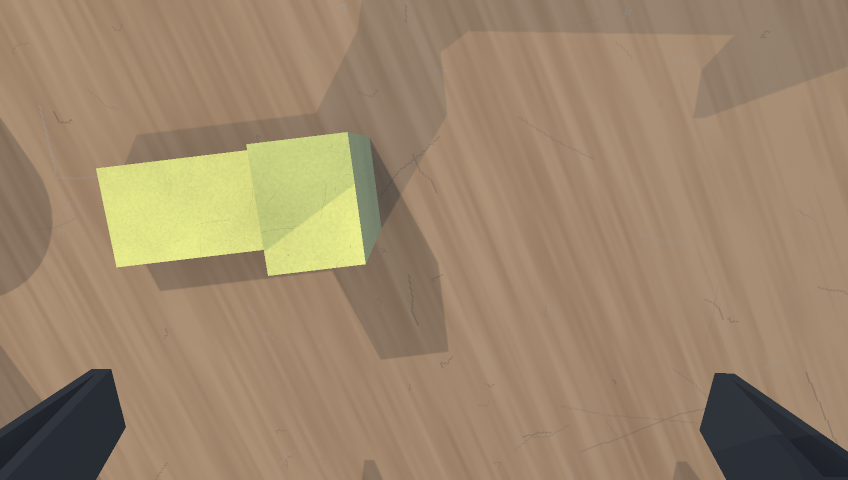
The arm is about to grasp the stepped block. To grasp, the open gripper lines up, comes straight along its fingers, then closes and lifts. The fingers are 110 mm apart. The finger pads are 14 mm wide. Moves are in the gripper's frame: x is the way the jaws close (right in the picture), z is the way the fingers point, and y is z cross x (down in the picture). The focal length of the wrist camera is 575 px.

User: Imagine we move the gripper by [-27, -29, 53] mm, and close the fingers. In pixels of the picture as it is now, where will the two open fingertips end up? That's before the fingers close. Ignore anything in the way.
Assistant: [90, 165] and [529, 169]

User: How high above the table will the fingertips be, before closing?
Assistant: 59 mm

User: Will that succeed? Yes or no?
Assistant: Yes
